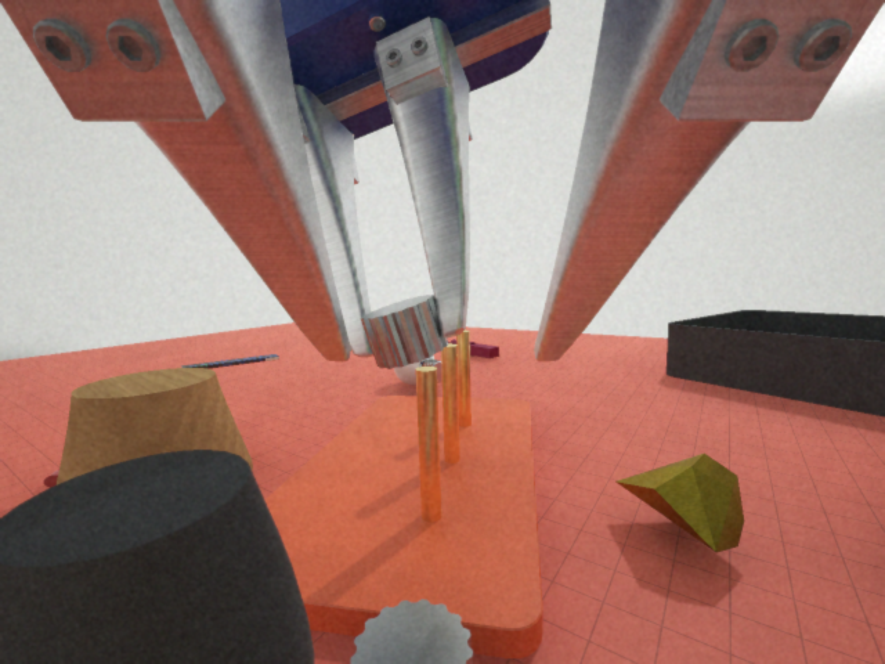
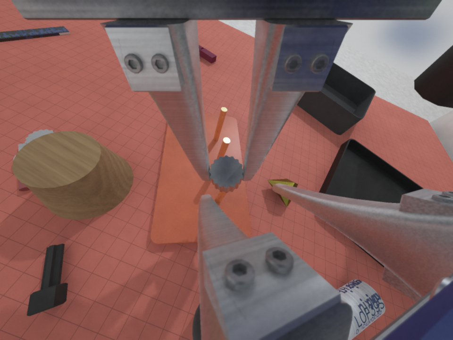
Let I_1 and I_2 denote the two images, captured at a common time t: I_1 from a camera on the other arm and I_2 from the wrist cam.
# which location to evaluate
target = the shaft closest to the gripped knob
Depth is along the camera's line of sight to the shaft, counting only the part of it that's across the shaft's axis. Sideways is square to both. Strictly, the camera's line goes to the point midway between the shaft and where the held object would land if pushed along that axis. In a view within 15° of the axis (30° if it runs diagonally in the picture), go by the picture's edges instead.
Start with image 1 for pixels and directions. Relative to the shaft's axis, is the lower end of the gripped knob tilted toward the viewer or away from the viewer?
away
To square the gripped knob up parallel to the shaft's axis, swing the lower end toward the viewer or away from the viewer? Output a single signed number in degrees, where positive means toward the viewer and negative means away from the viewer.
4
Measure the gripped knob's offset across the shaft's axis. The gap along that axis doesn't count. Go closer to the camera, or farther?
Closer.
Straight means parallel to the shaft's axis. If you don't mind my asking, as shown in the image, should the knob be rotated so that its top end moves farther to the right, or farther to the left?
Its top end should move 16° farther to the right.
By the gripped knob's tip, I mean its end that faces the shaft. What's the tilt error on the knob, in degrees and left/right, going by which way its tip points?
16° right
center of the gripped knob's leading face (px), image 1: [413, 353]
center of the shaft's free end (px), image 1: [426, 368]
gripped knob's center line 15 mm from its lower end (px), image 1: [398, 310]
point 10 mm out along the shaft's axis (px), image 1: [425, 338]
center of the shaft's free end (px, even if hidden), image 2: [230, 181]
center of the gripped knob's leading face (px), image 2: [226, 178]
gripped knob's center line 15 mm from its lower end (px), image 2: [226, 171]
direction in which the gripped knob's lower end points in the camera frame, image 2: [0.00, 0.35, 0.93]
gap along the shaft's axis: 4.9 mm
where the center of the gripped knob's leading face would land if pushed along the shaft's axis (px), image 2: [225, 180]
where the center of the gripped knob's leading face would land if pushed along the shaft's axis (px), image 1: [413, 368]
